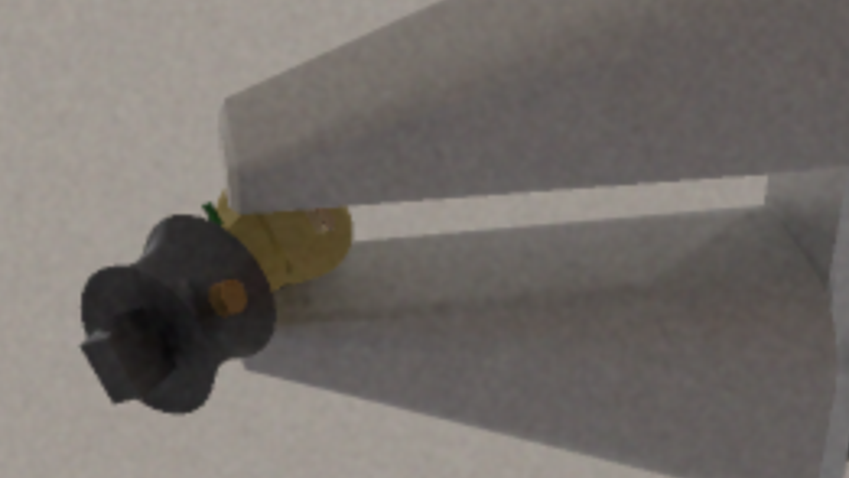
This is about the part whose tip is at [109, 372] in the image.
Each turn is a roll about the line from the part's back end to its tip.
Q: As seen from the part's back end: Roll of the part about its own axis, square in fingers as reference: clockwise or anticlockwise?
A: Clockwise
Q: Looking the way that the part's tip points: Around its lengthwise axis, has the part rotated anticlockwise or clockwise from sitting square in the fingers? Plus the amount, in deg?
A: 32° clockwise
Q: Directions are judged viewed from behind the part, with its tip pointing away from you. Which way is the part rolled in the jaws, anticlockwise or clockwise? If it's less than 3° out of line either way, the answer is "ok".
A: Clockwise
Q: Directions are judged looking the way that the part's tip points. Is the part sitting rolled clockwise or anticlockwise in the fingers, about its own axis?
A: Clockwise
